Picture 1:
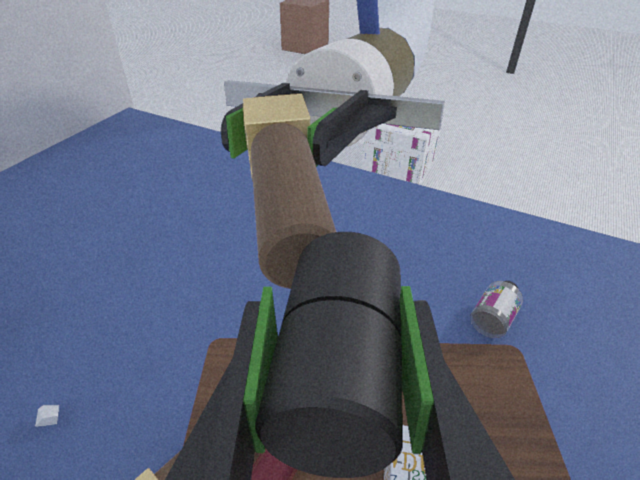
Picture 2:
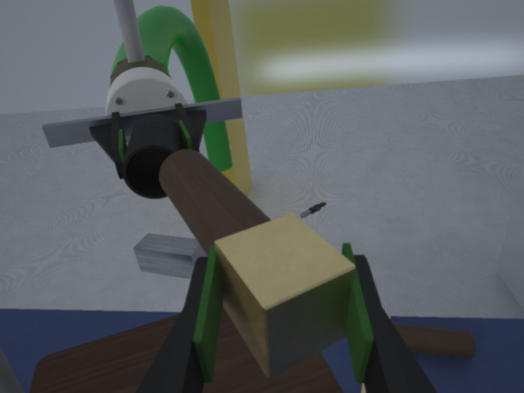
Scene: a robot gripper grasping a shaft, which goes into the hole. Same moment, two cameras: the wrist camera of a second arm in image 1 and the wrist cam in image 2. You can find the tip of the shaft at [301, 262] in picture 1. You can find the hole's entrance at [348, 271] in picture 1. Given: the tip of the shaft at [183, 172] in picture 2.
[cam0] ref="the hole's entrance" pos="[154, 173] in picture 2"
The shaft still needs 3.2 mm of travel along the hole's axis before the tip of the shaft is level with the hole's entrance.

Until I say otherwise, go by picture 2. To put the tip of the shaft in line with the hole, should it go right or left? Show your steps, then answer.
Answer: Tip at [183, 172], hole at [154, 173]
Gap along the axis ≈ 3.2 mm
Pushed straight in, it lands at [183, 169]
Its miss has a component of 29.4 px right
Scale that way ≈ 2.1 px/mm
Offset = 29.4 / 2.1 = 14.0 mm
=> Left
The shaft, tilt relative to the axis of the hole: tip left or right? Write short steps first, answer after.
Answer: Tip at [183, 172]
50 mm back along its center line: [225, 221]
If it were straight, that would be at [187, 229]
The difference has a component of 37.5 px right
At about 2.67 px/mm, that's 37.5 / 2.67 = 14.0 mm
Its back end leans asin(14.0 / 50) = 16° that way, so its tip points left
=> Left
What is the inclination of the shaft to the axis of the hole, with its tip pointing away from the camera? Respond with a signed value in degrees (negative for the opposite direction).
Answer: +3
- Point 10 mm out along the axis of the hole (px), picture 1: [351, 250]
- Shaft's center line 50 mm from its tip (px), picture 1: [285, 180]
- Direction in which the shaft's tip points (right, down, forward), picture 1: [0.15, 0.59, -0.79]
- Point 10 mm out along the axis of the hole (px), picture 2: [153, 182]
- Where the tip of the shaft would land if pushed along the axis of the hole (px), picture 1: [299, 269]
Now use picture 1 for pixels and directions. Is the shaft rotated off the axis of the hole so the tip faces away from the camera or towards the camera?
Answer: Towards
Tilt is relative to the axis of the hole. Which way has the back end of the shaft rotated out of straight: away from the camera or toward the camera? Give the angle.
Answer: Away from the camera, 3°
